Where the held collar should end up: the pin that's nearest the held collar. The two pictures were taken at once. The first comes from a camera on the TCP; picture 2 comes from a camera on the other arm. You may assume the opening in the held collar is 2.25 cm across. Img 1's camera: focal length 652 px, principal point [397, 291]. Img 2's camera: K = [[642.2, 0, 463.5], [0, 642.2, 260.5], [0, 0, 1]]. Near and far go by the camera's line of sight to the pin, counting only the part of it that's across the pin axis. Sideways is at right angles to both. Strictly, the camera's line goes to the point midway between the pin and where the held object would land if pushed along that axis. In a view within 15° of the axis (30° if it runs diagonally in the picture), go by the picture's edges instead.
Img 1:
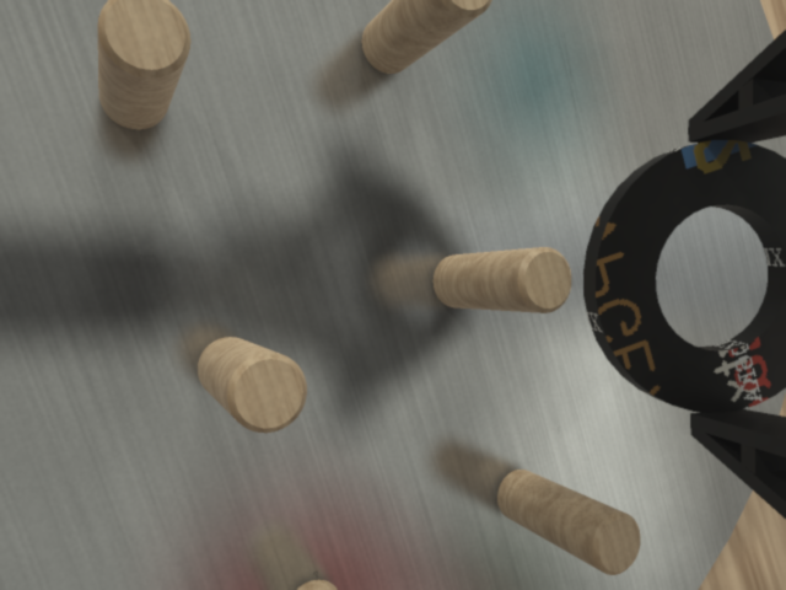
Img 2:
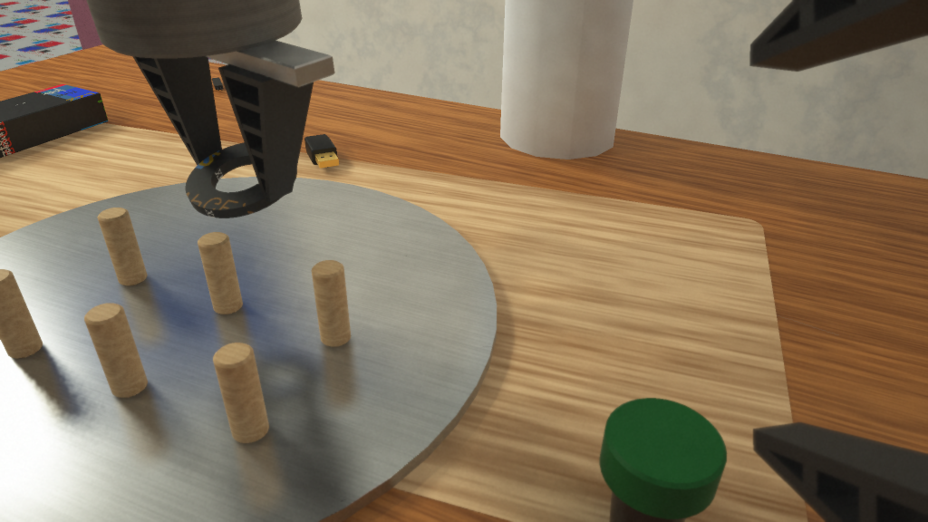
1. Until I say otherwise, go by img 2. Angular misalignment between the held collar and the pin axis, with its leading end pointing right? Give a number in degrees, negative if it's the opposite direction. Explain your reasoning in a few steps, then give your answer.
Leading end at [244, 182]
10 mm back along its center line: [234, 161]
If it were straight, that would be at [239, 158]
The difference has a component of 5.6 px left
At about 2.77 px/mm, that's 5.6 / 2.77 = 2.0 mm
Its tail end leans asin(2.0 / 10) = 12° that way, so its leading end points right
Answer: 12

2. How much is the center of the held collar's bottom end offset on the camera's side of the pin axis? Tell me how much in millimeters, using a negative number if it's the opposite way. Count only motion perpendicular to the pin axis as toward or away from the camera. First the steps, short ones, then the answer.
Img 2: leading end at [244, 182], pin at [212, 238]
Img 1: leading end at [705, 277], pin at [548, 280]
Let g be the gap along the axis, d the offset away from img 2's camera, and s the offset to the right in img 2
s ≈ 15.4 mm
In img 2 it looks 19.1 mm out along the axis: 0.88 g + 0.47 d - 0.02 s = 19.1
In img 1 it looks -0.2 mm across the axis (down is positive): -0.88 d + 0.47 s = -0.2
Solving: g = 17.5 mm, d = 8.5 mm
Answer: -8.5

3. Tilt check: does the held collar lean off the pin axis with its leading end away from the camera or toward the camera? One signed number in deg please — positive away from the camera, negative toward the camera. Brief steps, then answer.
If it were straight, the held collar would be seen about 66° from end-on
It's seen about 56° from end-on
Its tail end leans 66 - 56 = 10° toward the camera, so its leading end points away from the camera
Answer: 10

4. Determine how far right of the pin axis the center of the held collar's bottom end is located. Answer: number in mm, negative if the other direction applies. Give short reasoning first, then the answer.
Leading end at [244, 182], pin at [212, 238]
Gap along the axis ≈ 17.5 mm
Pushed straight on, it lands at [251, 221]
Its miss has a component of 41.1 px right
Scale that way ≈ 2.68 px/mm
Offset = 41.1 / 2.68 = 15.3 mm
Answer: 15.3
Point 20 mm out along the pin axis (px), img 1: [634, 279]
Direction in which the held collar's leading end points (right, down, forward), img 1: [-0.16, -0.07, 0.98]
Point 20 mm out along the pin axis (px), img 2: [202, 191]
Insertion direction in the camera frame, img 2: [-0.01, 0.85, 0.53]
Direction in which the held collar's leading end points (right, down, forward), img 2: [0.11, 0.69, 0.71]
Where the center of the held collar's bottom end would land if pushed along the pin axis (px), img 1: [625, 278]

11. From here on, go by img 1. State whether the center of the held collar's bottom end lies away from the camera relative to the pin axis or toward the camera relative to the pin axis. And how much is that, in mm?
17.5 mm away
